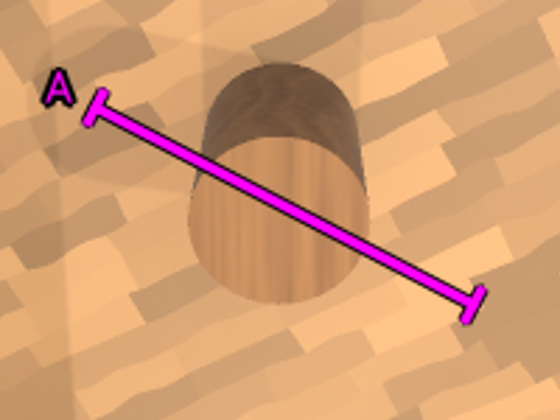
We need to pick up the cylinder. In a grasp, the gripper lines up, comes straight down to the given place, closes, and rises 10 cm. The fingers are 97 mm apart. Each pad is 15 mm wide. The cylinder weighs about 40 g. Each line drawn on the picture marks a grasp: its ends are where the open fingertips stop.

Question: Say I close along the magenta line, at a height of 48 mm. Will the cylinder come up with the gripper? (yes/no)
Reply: yes
